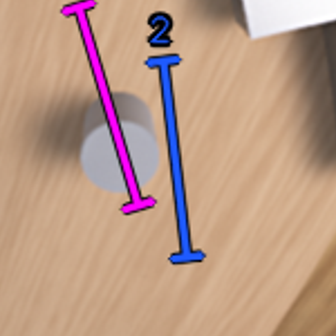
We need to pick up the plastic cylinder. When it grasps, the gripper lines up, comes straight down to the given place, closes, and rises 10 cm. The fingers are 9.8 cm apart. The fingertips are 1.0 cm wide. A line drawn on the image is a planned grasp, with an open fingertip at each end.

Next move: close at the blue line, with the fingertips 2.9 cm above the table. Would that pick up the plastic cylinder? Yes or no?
No
